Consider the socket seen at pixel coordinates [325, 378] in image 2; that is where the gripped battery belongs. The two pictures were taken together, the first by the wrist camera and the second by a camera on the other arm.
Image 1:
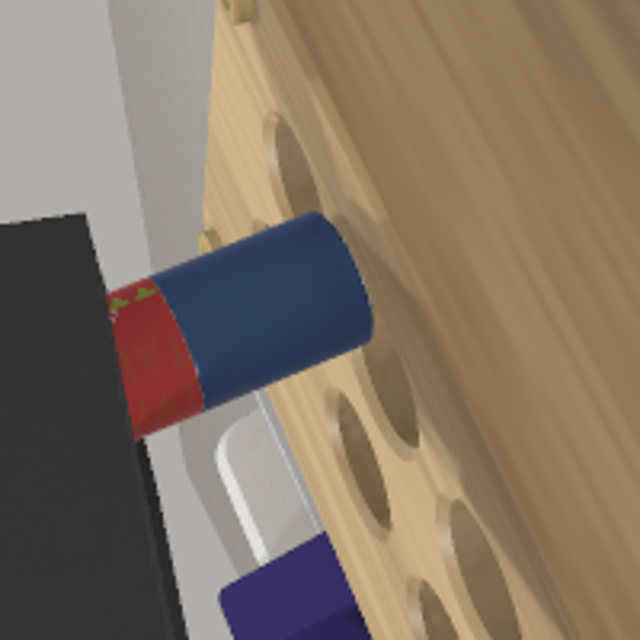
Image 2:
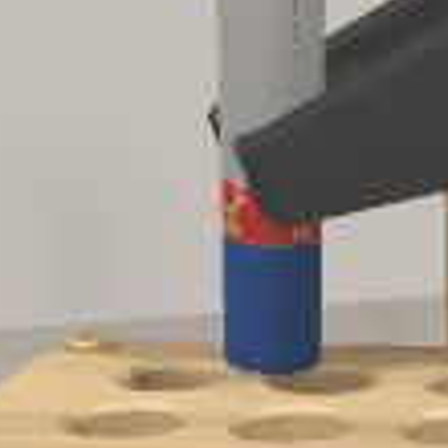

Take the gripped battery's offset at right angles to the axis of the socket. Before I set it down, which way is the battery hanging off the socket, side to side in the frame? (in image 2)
Left

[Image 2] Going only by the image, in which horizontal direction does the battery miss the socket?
Leftward

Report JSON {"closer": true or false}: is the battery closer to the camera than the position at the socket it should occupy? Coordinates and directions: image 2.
{"closer": false}

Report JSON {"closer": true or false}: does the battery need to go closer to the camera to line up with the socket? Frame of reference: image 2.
{"closer": true}

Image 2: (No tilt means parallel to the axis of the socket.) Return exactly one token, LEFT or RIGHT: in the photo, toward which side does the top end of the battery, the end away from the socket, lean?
RIGHT

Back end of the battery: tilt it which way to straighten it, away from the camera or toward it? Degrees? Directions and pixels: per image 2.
Away from the camera, 3°

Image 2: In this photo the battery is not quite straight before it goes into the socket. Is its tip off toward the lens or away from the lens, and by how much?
Away from the lens, 3°

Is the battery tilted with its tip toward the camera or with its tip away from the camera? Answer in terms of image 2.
It's tilted 3° with its tip away from the camera.
